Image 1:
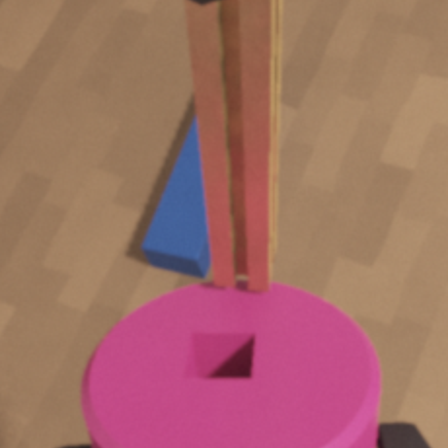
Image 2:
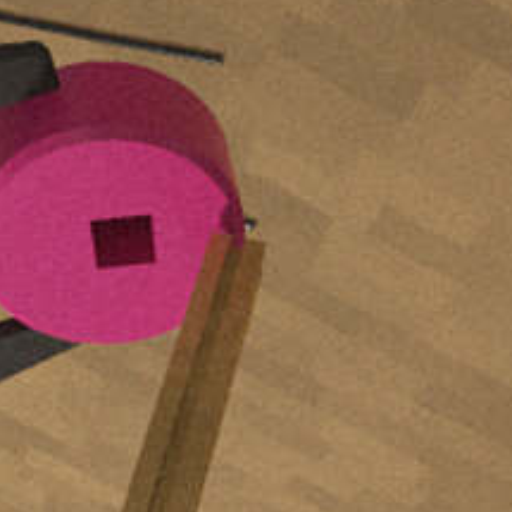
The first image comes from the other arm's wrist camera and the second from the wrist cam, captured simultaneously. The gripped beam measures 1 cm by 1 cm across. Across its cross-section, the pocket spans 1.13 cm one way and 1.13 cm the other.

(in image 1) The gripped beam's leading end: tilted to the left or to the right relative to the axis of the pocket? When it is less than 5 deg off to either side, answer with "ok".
ok

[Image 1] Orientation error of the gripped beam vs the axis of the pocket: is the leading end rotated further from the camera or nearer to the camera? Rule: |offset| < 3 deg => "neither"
Further

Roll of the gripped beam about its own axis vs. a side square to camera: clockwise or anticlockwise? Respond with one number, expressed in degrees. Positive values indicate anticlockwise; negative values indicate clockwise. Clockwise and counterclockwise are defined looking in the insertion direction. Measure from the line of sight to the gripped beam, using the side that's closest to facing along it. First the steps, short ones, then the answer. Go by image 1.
Across its leading end, its midline runs from x=218, y=262 to x=272, y=269
Square to the camera, that would run from x=218, y=266 to x=272, y=265
So it's rolled about 11° clockwise
So: -11

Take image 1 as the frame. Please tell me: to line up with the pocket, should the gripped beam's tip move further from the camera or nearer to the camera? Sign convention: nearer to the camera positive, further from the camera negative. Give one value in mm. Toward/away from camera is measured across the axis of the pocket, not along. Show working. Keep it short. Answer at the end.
Image 1: leading end at x=245, y=265, pocket at x=220, y=354
Image 2: leading end at x=236, y=257, pocket at x=123, y=242
Let g be the gap along the axis, d the offset away from image 1's camera, and s the offset to the right in image 1
s ≈ 5.7 mm
In image 1 it looks 15.9 mm out along the axis: 0.73 g + 0.68 d - 0.02 s = 15.9
In image 2 it looks 20.2 mm across the axis (right is positive): 0.99 d + 0.14 s = 20.2
Solving: g = 3.7 mm, d = 19.6 mm
So: 19.6
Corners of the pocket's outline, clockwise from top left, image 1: x=191, y=332, x=255, y=333, x=251, y=378, x=183, y=378
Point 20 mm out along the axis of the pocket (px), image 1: x=210, y=259
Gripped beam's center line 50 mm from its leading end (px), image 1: x=237, y=56
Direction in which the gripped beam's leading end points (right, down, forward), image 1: [-0.05, 0.44, 0.90]
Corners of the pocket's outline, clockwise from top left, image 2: x=89, y=220, x=152, y=213, x=156, y=263, x=96, y=269
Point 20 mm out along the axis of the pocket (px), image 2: x=132, y=319
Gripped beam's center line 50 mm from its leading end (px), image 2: x=169, y=481
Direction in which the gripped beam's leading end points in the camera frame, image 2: [0.23, -0.81, 0.54]
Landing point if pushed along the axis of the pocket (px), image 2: x=234, y=244
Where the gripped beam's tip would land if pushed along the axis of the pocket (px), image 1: x=246, y=281

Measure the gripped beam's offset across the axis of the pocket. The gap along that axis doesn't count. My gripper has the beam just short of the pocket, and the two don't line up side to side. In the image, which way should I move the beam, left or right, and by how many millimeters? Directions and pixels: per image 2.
Left, 19.8 mm
